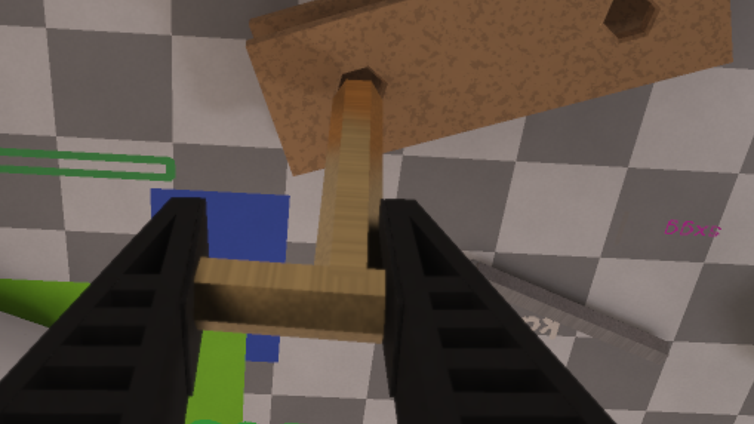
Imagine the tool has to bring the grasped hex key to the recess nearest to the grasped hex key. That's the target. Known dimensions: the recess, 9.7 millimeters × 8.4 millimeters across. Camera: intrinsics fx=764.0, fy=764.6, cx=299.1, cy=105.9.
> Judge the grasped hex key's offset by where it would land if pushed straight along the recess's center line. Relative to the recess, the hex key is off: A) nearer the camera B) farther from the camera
A

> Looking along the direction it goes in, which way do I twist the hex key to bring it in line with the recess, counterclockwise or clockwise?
Twist it 18° counterclockwise.

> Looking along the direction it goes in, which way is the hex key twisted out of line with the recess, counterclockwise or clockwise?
It's twisted 18° clockwise out of line.

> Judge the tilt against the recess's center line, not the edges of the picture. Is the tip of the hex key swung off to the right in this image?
Yes.

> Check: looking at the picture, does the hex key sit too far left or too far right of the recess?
Too far left

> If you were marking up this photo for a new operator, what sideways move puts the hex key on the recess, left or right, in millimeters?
Right, 1 mm
